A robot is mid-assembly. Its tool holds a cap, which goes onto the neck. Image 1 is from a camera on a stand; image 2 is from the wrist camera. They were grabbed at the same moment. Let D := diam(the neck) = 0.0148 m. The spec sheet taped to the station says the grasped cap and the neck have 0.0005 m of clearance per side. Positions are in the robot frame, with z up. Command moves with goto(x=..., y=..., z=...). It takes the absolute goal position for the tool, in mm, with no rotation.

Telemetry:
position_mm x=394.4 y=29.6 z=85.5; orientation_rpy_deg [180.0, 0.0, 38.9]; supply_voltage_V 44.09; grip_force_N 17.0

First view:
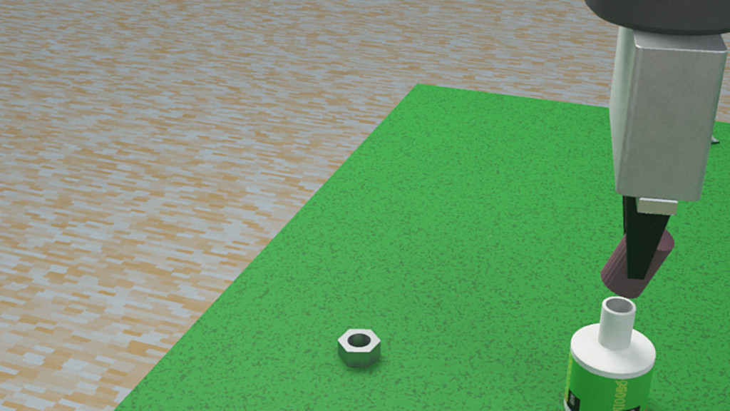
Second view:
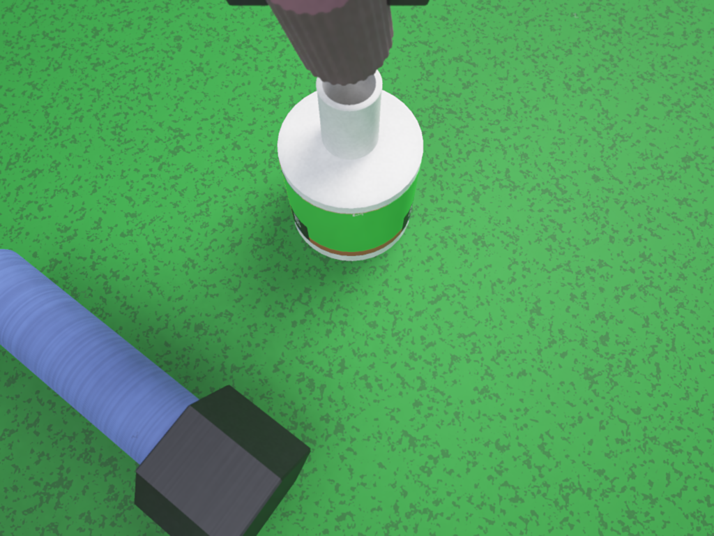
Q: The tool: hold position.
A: goto(x=394.4, y=29.6, z=85.5)
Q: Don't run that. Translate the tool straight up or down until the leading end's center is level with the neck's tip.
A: goto(x=394.4, y=29.6, z=72.8)
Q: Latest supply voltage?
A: 44.09 V
